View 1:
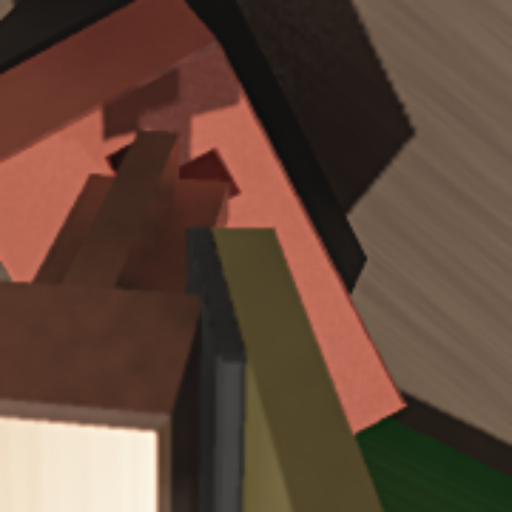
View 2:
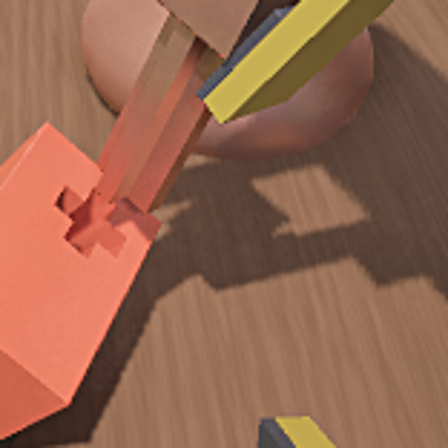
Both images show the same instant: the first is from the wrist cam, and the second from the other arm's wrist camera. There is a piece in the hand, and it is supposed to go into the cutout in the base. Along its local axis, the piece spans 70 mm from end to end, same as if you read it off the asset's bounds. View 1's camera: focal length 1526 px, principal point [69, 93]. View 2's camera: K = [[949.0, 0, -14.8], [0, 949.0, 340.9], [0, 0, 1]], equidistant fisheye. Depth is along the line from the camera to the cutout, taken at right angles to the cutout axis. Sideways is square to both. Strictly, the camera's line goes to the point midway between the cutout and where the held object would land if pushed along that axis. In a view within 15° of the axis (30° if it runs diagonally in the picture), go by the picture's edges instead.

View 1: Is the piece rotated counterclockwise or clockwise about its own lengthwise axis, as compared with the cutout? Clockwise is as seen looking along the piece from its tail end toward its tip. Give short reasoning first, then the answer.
Across its tip, its midline runs from [99, 189] to [221, 197]
Matched to the cutout, that would run from [106, 215] to [214, 170]
So it's rolled about 27° clockwise
Answer: clockwise
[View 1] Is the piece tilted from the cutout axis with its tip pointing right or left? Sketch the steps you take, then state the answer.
Tip at [160, 193]
50 mm back along its center line: [72, 407]
If it were straight, that would be at [256, 384]
The difference has a component of 175.3 px left
At about 11.45 px/mm, that's 175.3 / 11.45 = 15.3 mm
Its tail end leans asin(15.3 / 50) = 18° that way, so its tip points right
Answer: right
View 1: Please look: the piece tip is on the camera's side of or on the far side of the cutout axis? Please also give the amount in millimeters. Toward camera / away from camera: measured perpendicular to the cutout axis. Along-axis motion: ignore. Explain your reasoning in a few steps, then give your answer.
View 1: tip at [160, 193], cutout at [163, 205]
View 2: tip at [125, 189], cutout at [91, 221]
Let g be the gap along the axis, d the offset away from view 1's camera, and s the offset to the right in view 1
s ≈ 0.3 mm
In view 1 it looks -1.4 mm out along the axis: 0.38 g + 0.93 d = -1.4
In view 2 it looks 10.4 mm out along the axis: 0.71 g - 0.69 d + 0.17 s = 10.4
Solving: g = 9.4 mm, d = -5.3 mm
Answer: 5.3 mm to the camera's side
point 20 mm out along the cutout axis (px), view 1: [193, 265]
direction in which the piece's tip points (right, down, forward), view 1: [0.21, -0.31, 0.93]
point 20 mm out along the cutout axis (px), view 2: [144, 180]
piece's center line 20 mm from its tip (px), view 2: [160, 123]
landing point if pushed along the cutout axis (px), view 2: [101, 207]
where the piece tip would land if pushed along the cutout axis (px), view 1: [147, 168]
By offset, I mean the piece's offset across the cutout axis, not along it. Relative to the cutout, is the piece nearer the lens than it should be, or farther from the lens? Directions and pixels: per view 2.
Farther
